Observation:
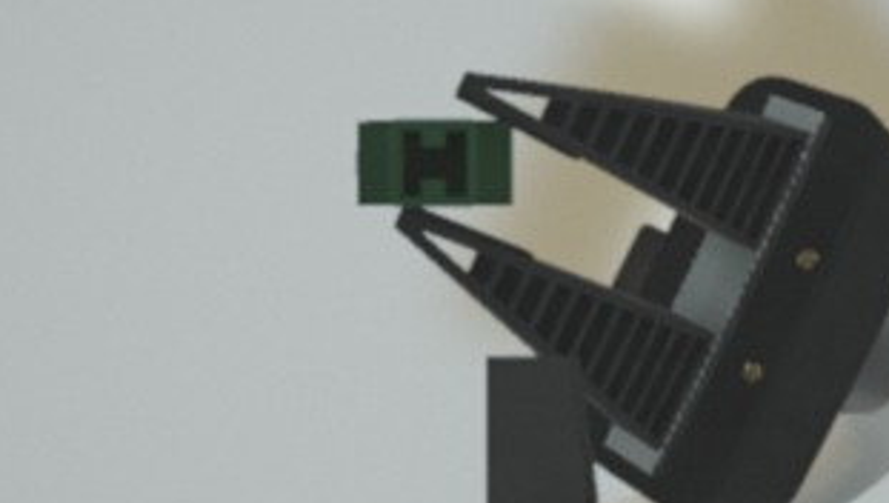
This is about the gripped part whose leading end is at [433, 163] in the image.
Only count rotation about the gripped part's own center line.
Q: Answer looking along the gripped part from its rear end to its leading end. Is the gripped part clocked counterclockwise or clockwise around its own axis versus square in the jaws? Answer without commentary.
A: Clockwise
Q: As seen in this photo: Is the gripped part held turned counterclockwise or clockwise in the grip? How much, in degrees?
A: Counterclockwise, 25°
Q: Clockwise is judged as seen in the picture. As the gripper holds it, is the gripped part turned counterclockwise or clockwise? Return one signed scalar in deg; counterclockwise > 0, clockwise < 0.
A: 25
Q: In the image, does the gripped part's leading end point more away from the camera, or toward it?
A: Toward
